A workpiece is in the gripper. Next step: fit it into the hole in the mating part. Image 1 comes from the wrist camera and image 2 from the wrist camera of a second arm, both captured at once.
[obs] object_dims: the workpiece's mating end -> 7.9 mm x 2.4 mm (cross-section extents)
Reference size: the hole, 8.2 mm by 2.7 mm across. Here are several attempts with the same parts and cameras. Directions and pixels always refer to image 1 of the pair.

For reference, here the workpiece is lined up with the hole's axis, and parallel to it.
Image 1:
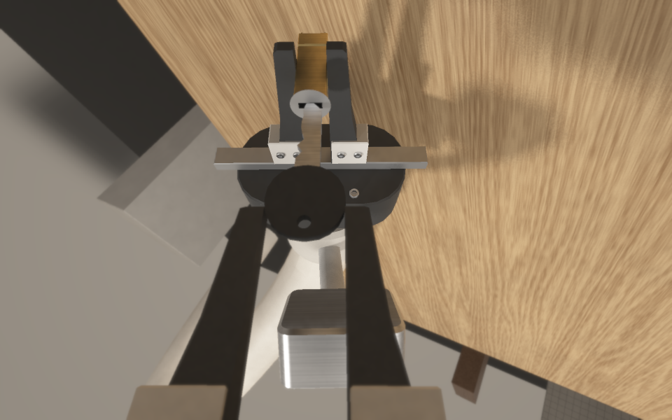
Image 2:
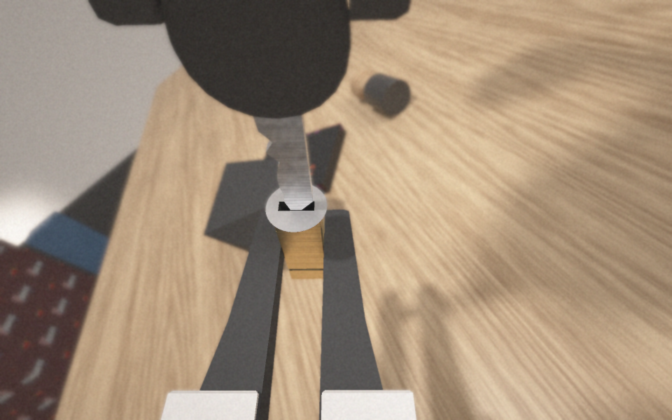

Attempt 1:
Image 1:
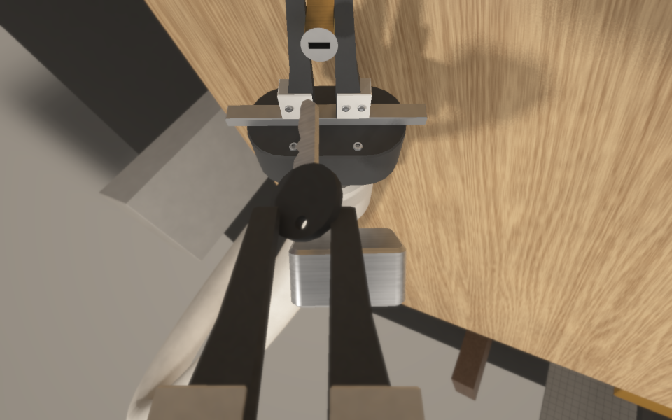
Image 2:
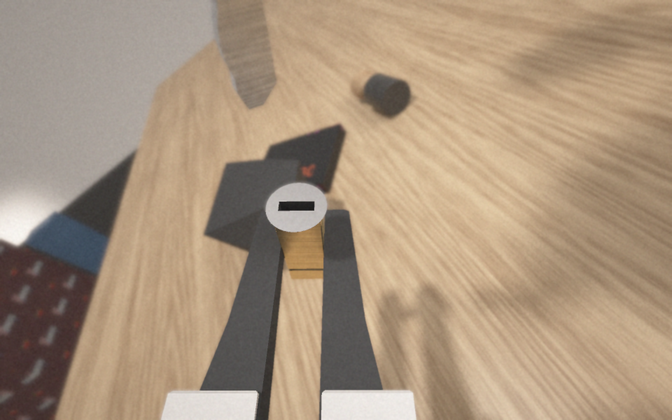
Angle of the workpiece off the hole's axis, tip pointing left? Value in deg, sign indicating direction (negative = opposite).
1.3
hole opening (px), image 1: [319, 45]
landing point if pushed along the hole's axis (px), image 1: [310, 47]
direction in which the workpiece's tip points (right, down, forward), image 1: [-0.02, -0.92, 0.39]

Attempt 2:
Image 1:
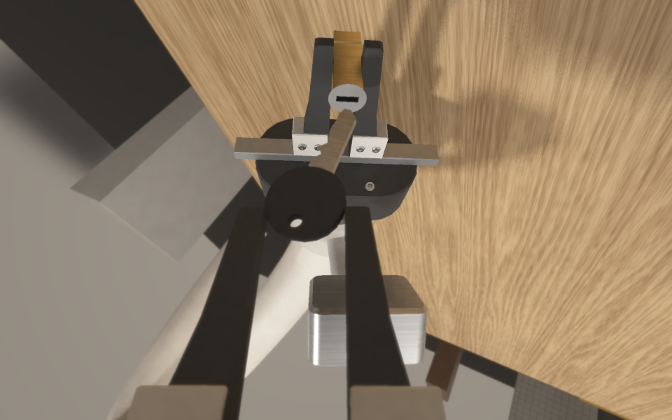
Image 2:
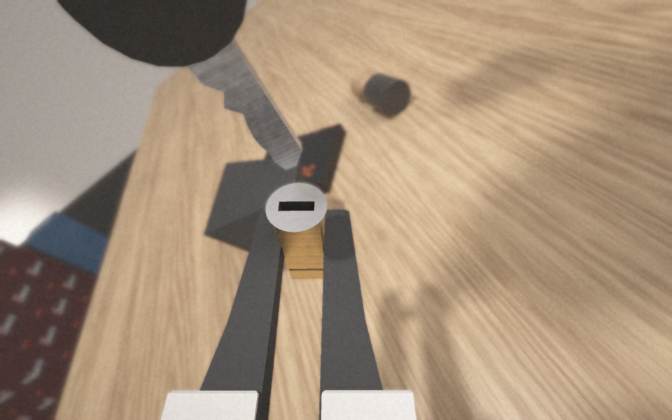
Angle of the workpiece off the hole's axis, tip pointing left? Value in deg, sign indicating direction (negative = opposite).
-20.2
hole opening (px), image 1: [347, 99]
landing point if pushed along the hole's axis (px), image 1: [347, 91]
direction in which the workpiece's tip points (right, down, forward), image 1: [0.35, -0.84, 0.41]

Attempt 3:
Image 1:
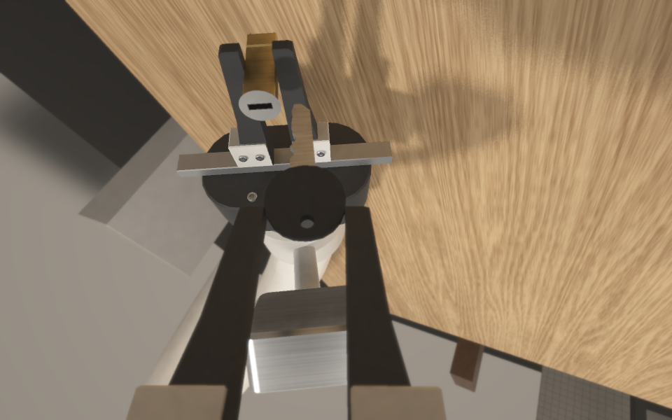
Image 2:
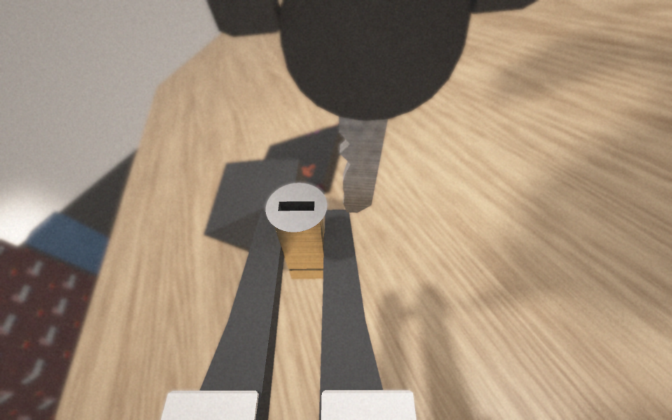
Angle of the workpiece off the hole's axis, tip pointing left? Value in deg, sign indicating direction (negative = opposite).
2.5
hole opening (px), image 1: [260, 106]
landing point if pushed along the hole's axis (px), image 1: [297, 106]
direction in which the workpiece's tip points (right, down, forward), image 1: [-0.11, -0.89, 0.43]

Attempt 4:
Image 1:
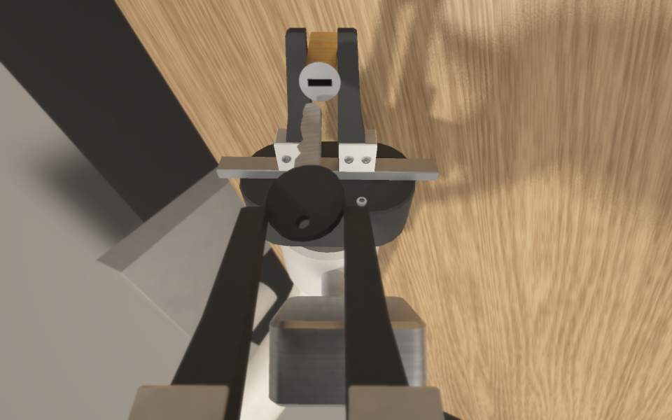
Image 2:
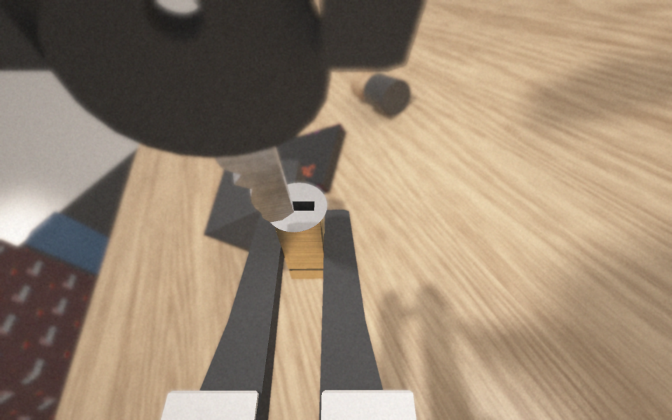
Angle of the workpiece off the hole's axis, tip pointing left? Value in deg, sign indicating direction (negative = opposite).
3.6
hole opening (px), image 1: [319, 82]
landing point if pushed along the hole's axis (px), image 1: [311, 98]
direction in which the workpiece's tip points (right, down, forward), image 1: [0.00, -0.90, 0.43]

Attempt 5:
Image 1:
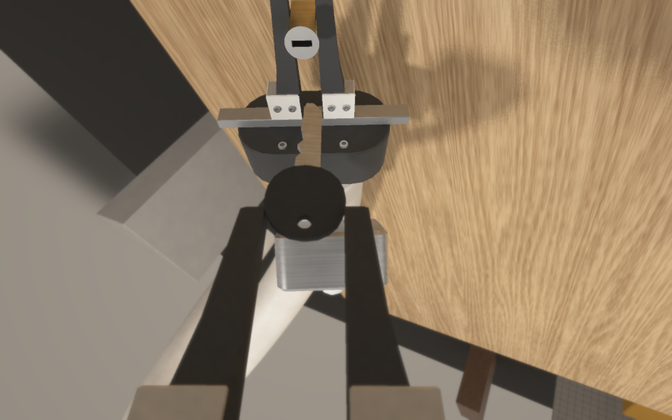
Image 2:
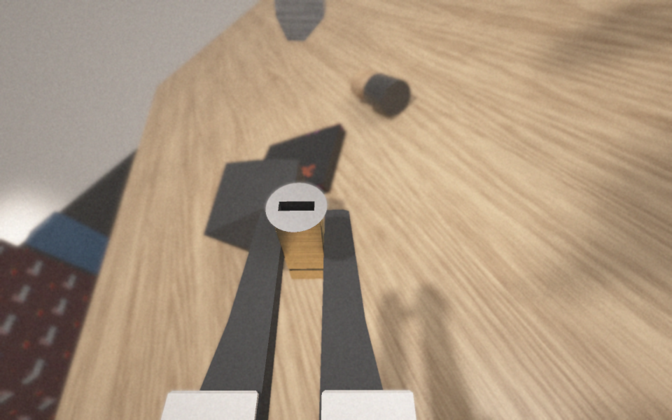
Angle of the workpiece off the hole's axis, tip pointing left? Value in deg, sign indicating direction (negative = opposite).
-0.4
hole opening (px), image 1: [301, 43]
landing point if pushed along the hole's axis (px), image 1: [312, 40]
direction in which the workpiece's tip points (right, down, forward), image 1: [0.00, -0.90, 0.43]
